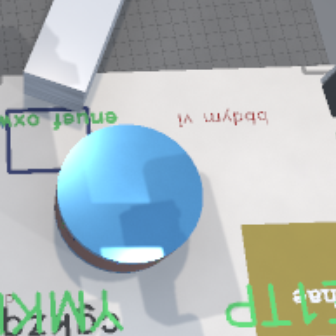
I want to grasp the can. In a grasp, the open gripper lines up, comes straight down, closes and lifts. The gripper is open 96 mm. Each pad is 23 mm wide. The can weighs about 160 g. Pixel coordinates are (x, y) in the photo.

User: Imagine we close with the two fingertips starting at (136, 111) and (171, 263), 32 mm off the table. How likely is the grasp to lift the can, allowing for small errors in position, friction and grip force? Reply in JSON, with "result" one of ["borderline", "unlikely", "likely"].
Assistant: {"result": "likely"}
